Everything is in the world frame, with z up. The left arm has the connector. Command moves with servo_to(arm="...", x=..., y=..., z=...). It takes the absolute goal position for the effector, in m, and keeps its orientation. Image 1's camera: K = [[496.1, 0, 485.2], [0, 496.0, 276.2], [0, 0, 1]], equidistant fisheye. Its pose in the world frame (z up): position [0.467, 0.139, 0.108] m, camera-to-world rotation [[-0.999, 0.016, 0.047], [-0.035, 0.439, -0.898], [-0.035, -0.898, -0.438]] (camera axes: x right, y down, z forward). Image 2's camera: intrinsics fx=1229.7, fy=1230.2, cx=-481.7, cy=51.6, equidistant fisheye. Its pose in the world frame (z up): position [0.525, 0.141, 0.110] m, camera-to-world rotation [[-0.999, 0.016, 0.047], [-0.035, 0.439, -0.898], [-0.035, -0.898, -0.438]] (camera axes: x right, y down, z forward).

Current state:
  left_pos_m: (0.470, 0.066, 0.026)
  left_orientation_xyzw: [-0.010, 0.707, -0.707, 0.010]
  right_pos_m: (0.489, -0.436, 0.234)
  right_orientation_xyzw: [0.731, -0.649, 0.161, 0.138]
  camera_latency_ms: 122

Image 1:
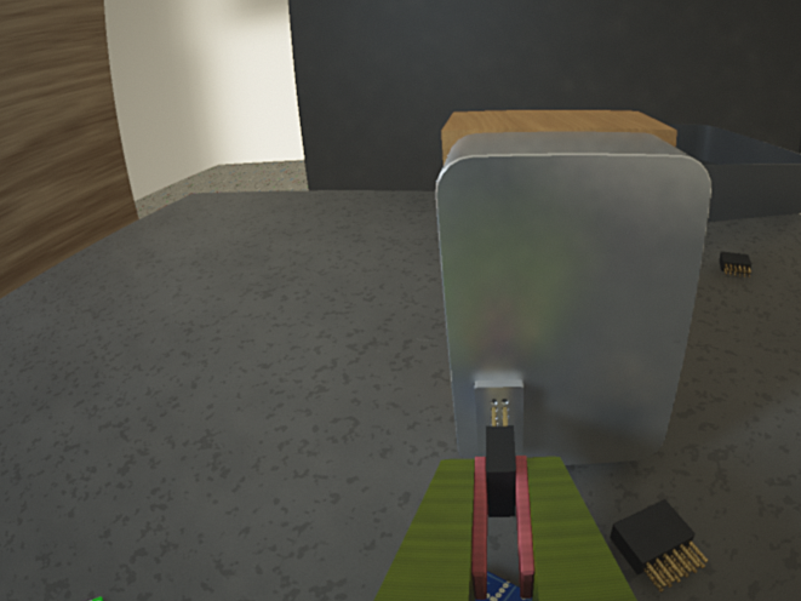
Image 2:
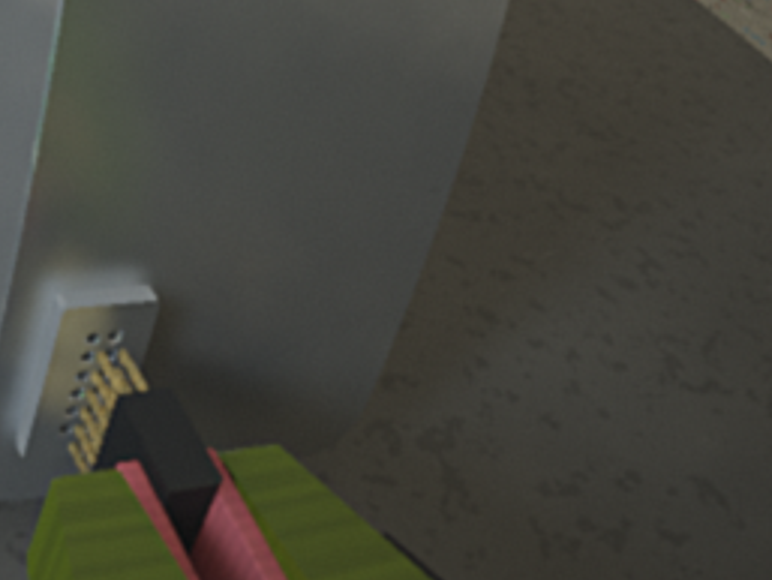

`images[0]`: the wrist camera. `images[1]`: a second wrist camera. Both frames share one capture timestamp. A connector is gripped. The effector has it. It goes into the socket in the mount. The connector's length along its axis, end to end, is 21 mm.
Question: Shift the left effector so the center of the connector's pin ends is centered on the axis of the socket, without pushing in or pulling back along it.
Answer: servo_to(arm="left", x=0.470, y=0.066, z=0.026)
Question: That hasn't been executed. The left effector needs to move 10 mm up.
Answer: servo_to(arm="left", x=0.470, y=0.066, z=0.036)
